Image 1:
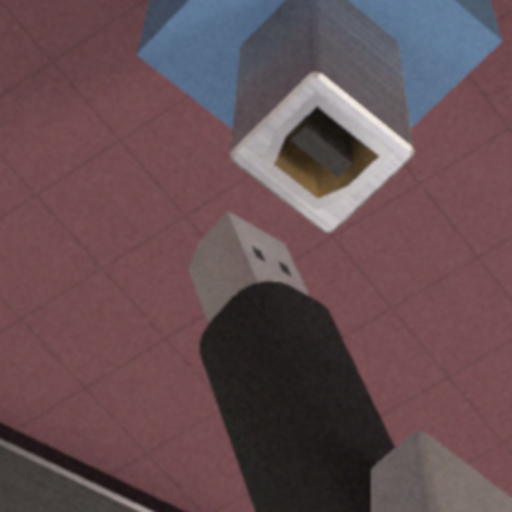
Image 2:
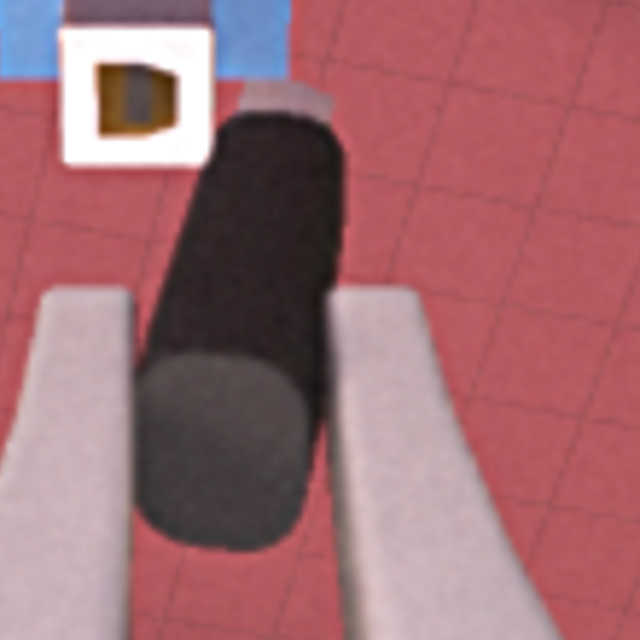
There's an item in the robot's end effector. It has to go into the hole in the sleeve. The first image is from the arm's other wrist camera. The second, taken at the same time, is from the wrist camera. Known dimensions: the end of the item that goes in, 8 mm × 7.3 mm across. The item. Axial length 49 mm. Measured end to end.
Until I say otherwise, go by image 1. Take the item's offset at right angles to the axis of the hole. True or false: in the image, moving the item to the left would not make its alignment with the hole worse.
False
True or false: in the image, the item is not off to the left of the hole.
False
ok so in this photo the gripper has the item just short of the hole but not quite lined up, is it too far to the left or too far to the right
too far to the left
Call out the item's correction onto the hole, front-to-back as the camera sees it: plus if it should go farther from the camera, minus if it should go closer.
-9.5 mm
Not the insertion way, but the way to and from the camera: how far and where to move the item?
9.5 mm closer to the camera
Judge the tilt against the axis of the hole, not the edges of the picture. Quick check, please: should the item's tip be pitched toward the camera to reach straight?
No
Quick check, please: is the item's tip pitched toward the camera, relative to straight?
Yes
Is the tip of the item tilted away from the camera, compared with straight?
No
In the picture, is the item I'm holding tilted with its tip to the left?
Yes
